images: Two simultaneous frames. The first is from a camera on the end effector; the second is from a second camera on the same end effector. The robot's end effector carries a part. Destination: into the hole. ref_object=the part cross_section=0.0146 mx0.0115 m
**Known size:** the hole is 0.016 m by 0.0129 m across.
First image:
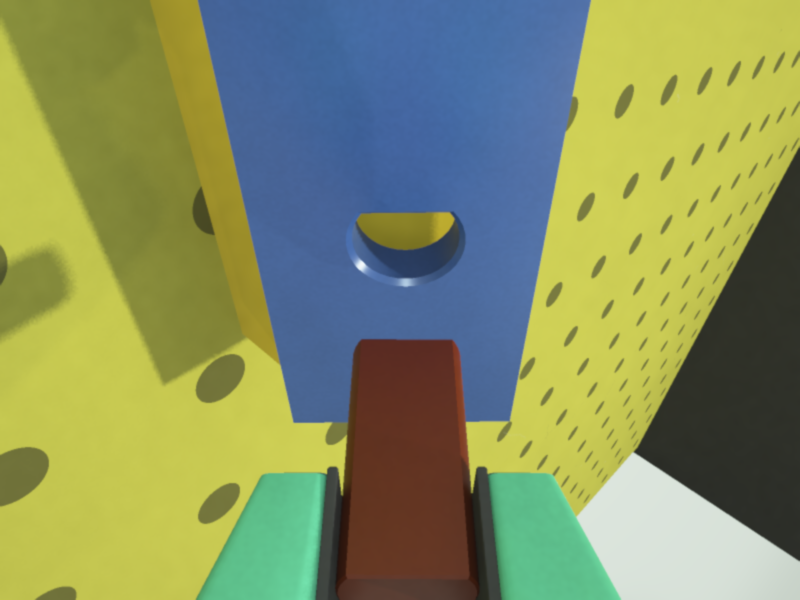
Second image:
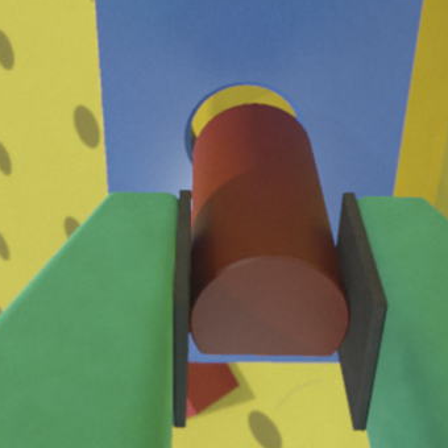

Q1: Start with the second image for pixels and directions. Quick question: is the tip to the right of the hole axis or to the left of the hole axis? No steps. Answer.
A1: Right
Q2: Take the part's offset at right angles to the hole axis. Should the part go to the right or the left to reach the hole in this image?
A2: The left
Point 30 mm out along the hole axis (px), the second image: (255, 259)
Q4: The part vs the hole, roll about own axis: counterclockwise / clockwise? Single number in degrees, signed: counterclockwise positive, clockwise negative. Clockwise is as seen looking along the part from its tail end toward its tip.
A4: -0.6
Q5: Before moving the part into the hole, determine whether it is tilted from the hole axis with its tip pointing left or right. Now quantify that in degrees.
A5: Left, 0.2°
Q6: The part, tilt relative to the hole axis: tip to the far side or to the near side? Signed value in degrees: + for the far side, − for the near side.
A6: -0.7
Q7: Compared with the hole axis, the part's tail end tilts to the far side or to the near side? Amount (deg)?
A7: Far side, 0.7°
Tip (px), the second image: (252, 156)
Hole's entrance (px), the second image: (245, 139)
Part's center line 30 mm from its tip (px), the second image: (268, 314)
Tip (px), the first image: (406, 358)
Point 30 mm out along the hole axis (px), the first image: (407, 411)
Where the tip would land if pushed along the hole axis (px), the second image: (246, 99)
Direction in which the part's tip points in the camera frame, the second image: [0.00, -0.54, 0.84]
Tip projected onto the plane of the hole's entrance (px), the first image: (405, 273)
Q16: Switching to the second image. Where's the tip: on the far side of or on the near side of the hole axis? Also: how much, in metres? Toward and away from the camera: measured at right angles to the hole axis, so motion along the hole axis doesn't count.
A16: Near side, 0.0062 m
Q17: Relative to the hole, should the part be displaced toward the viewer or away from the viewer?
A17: Away from the viewer
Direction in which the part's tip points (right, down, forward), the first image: [0.01, -0.70, 0.72]
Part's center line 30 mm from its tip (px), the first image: (407, 583)
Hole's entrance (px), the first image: (405, 242)
